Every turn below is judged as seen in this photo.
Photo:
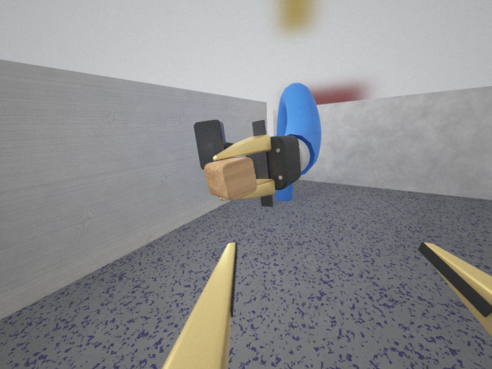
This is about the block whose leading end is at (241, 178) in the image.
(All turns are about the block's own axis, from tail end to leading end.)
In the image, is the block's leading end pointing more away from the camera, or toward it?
toward
